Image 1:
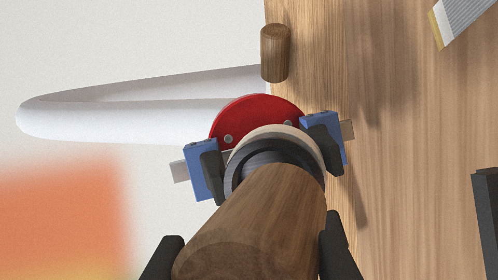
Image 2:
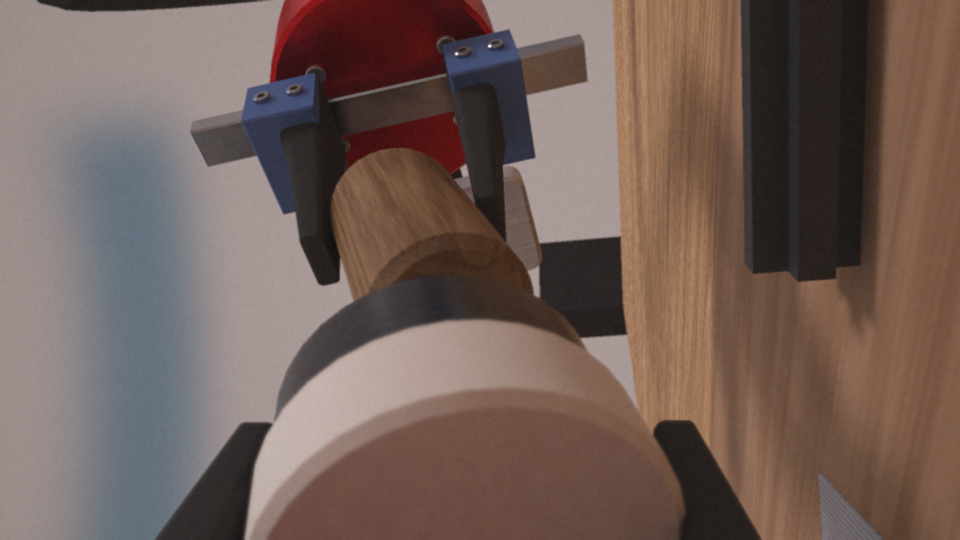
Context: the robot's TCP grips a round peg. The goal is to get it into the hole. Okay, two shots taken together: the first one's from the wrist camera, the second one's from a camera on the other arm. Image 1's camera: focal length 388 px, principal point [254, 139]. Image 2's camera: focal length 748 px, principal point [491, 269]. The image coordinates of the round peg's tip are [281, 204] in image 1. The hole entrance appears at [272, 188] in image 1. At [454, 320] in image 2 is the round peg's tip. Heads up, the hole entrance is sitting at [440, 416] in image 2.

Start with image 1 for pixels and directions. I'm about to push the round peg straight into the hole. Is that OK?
Not yet. Swing the round peg's back end 6° right, pivoting on its tip. Move the round peg 4.2 mm left and 4.2 mm away from the camera. Then guide it straight in.
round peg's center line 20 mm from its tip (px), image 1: [270, 229]
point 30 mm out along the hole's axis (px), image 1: [265, 217]
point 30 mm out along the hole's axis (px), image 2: [417, 303]
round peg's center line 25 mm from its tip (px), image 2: [421, 259]
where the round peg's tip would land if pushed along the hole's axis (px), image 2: [484, 424]
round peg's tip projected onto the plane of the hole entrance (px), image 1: [285, 180]
